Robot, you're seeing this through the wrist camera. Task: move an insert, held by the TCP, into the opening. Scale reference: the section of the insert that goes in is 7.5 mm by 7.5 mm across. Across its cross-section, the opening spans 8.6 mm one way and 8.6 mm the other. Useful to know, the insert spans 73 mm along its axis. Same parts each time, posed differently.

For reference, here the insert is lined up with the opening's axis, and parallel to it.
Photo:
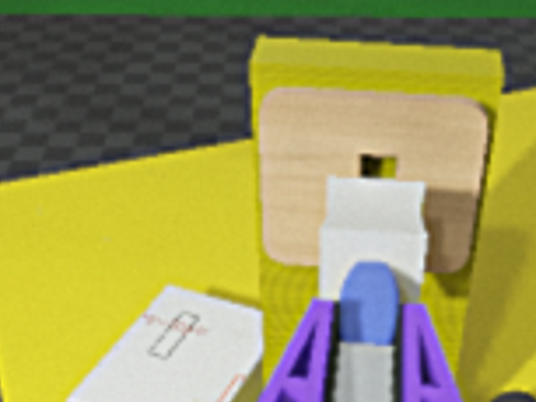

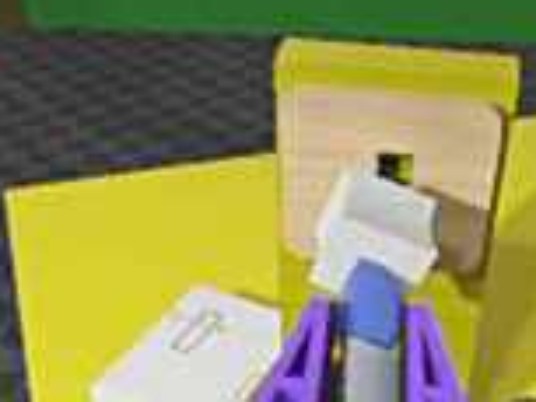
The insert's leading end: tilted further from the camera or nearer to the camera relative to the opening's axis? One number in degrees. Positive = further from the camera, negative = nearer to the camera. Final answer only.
-2
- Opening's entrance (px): x=394, y=169

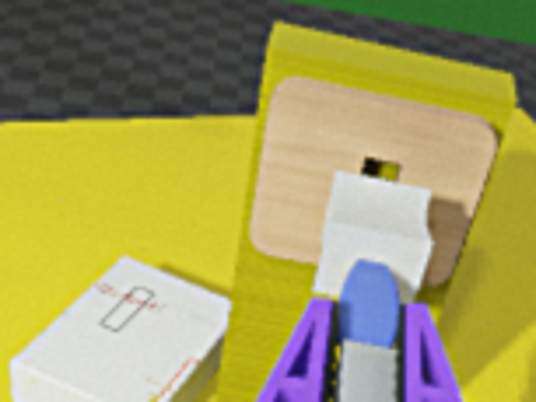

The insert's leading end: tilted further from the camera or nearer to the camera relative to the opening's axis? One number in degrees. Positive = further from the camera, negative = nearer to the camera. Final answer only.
0
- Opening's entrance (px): x=379, y=176

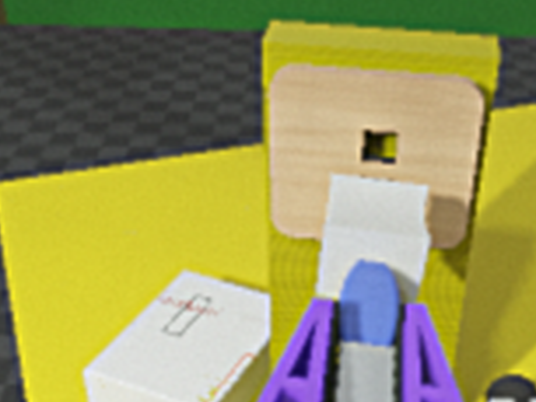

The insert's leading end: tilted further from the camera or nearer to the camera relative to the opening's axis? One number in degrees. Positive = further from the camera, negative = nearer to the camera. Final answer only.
-2
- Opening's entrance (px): x=379, y=147
